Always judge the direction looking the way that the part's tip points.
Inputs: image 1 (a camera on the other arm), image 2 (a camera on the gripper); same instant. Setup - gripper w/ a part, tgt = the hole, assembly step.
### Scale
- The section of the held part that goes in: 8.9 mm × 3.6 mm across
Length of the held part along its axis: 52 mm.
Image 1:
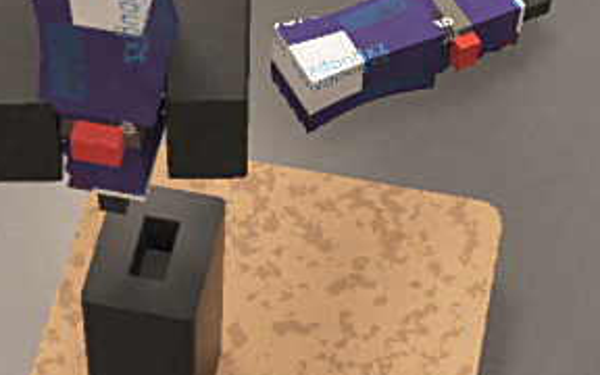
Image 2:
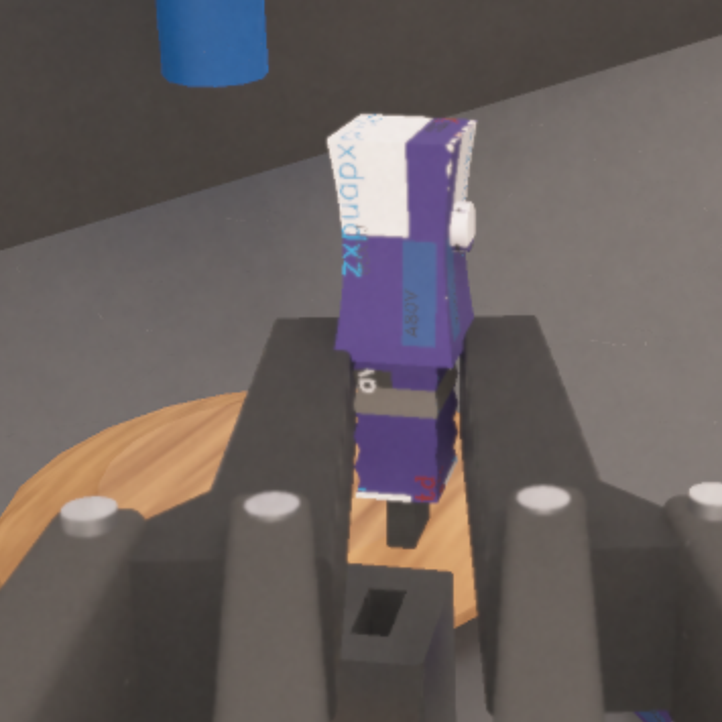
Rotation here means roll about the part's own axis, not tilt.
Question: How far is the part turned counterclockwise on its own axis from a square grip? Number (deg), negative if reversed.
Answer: -13

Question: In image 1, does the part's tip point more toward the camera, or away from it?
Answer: Away
